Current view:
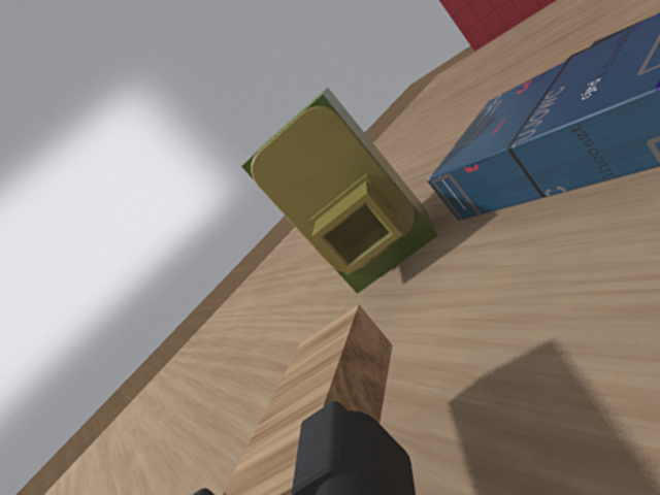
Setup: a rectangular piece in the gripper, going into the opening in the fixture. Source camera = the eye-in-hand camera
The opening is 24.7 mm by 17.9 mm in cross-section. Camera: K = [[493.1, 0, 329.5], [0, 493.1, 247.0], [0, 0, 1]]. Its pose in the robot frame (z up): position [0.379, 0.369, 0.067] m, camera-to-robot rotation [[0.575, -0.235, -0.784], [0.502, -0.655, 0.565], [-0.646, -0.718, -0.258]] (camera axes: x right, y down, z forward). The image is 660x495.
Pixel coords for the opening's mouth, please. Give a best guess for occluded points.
(356, 235)

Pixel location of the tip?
(345, 343)

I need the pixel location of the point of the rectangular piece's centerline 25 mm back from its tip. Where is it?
(328, 394)

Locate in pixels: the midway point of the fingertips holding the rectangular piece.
(290, 489)

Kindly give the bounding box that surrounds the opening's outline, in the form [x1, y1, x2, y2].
[323, 204, 390, 265]

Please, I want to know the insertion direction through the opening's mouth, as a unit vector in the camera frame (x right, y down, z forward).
[0.04, -0.37, 0.93]

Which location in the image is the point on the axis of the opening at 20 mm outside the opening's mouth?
(357, 252)

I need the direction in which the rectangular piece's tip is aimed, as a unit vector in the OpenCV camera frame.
[0.20, -0.32, 0.93]

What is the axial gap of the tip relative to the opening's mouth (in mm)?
88 mm

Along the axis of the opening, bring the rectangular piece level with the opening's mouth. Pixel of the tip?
(348, 237)

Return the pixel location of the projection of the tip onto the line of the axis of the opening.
(358, 340)

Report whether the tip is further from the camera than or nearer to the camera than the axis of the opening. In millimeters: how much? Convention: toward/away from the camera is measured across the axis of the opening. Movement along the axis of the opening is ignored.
Further, 1 mm

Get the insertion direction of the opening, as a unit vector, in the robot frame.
[-0.61, 0.79, 0.00]

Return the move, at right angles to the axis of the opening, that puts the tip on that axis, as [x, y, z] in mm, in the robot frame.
[2.8, 2.2, -1.6]

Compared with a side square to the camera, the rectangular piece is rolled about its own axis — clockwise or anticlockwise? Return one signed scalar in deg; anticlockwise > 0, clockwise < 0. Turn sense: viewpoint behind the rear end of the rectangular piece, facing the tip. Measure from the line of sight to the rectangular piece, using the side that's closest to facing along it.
-34

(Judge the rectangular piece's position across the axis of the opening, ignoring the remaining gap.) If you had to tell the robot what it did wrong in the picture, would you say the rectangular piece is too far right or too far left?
I'd say it's too far left.

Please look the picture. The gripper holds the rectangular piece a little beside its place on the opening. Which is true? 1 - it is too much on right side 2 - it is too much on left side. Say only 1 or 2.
2

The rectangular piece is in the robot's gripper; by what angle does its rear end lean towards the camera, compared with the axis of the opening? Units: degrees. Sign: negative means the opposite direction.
3

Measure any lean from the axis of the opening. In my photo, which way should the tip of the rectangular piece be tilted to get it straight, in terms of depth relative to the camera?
Toward the camera

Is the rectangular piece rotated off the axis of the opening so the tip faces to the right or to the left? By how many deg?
Right, 9°

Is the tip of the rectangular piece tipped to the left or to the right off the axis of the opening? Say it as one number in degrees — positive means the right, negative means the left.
9
